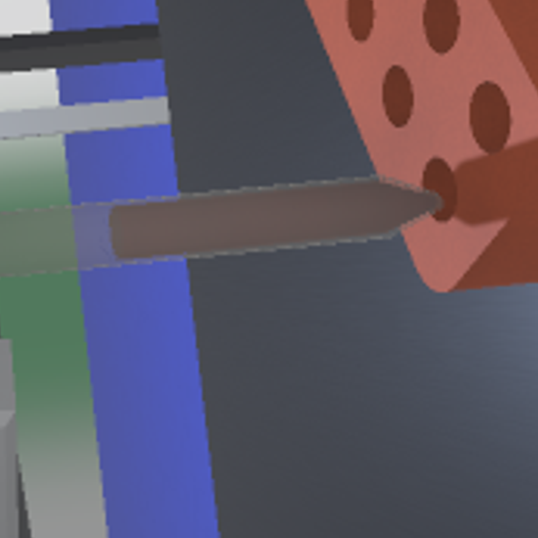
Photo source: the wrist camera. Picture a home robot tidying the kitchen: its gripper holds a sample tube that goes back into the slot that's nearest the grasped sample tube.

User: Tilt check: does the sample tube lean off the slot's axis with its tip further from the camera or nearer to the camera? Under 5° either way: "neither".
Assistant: neither
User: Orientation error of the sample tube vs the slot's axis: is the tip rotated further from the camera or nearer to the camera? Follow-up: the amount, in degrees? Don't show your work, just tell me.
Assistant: 0.0°
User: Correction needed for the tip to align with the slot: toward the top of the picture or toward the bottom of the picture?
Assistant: up
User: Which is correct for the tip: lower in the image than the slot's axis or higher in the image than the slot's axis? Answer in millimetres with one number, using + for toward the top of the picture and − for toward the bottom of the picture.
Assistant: -1.6
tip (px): (438, 201)
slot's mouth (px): (439, 190)
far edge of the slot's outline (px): (422, 191)
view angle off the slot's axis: 61.5°
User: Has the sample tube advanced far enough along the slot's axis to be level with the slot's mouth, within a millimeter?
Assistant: yes
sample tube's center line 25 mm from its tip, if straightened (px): (271, 217)
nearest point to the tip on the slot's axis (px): (438, 190)
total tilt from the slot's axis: 0.0°
